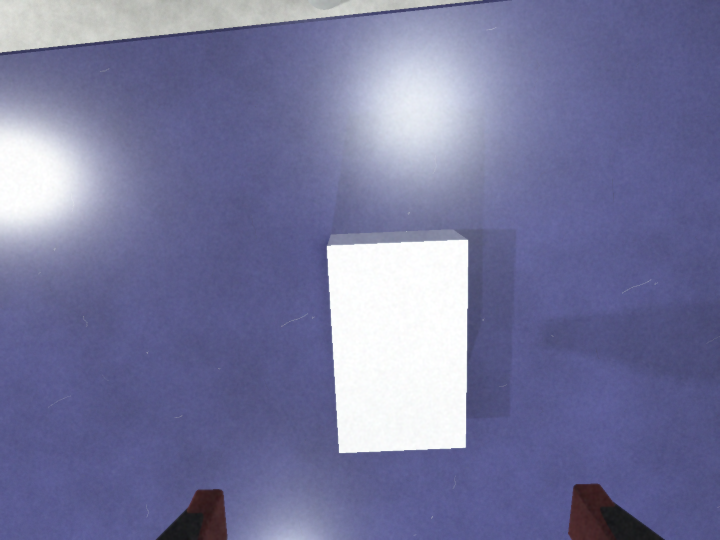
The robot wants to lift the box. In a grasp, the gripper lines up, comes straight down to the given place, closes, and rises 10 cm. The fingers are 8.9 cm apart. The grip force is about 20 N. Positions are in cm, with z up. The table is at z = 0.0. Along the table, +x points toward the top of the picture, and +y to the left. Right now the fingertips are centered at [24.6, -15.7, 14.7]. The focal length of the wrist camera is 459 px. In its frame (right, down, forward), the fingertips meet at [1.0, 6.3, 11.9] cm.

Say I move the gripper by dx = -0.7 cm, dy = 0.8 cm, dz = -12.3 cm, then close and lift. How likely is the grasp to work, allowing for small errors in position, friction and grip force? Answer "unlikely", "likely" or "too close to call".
unlikely
